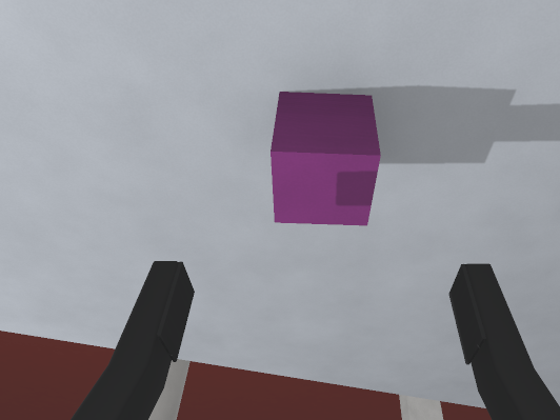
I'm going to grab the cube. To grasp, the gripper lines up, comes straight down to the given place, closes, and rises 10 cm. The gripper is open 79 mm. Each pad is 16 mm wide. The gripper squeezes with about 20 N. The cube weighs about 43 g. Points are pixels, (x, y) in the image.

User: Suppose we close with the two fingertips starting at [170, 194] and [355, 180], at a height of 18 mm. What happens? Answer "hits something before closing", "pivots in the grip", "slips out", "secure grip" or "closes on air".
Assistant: hits something before closing
